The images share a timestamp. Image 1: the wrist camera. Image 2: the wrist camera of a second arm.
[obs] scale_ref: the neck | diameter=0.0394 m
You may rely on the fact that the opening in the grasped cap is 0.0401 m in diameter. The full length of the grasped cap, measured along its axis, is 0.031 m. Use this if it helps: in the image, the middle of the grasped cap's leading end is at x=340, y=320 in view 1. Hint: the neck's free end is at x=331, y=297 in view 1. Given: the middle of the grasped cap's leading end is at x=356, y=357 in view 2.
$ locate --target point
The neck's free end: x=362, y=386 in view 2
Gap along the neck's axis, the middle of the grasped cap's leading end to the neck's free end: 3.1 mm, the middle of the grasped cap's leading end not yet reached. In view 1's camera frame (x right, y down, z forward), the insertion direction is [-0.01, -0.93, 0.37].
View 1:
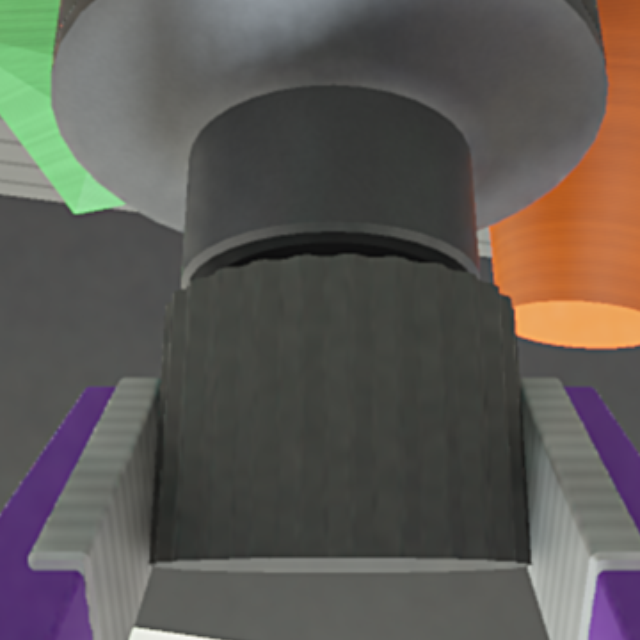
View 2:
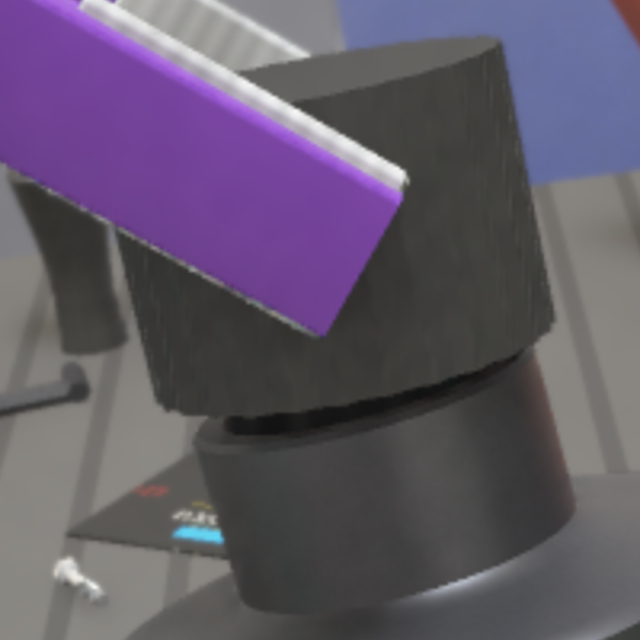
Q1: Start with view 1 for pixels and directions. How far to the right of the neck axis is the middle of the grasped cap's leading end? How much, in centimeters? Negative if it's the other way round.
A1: 0.11
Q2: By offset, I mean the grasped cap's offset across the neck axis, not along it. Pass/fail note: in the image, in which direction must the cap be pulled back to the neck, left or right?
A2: Left
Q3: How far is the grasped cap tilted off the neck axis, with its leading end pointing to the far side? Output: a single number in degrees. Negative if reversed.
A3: -4
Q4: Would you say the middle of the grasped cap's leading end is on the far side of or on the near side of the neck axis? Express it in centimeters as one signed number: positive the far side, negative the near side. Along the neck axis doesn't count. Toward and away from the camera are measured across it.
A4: 0.02
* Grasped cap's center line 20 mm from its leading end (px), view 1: x=340, y=473
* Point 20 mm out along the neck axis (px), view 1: x=332, y=446
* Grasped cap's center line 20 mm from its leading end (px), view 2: x=318, y=181
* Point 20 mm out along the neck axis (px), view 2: x=312, y=213
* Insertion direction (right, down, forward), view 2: [0.24, 0.93, 0.29]
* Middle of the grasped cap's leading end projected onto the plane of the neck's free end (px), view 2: x=364, y=383
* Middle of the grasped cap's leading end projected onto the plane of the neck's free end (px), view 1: x=340, y=298
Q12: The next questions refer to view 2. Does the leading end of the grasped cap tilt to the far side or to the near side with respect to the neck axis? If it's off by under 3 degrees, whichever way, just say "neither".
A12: neither
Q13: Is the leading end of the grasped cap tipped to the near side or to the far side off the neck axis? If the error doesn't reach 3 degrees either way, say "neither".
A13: neither
